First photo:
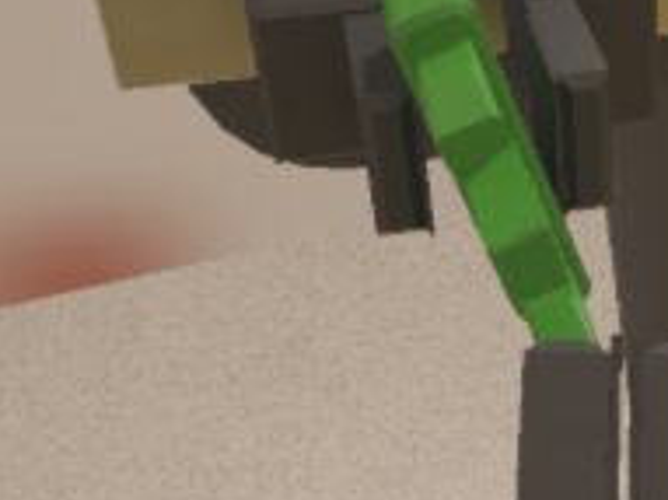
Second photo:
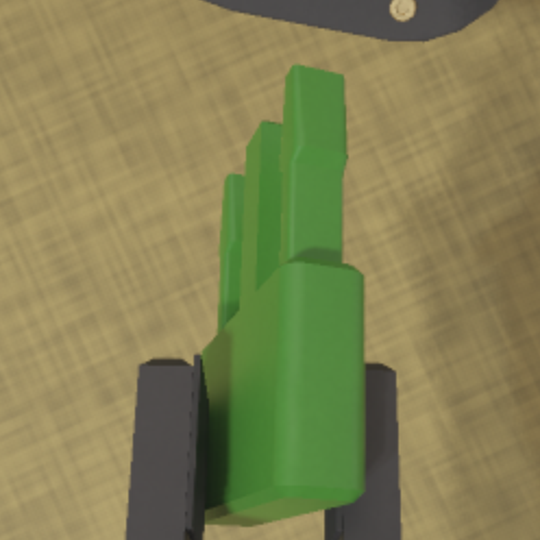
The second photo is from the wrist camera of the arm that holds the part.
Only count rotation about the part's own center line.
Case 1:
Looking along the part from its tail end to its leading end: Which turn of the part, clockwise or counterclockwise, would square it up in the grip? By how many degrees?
17° counterclockwise
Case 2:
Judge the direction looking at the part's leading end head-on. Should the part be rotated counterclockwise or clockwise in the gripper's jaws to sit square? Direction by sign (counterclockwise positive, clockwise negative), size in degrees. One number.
-17
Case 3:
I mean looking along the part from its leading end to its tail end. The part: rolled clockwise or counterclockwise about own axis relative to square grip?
Counterclockwise
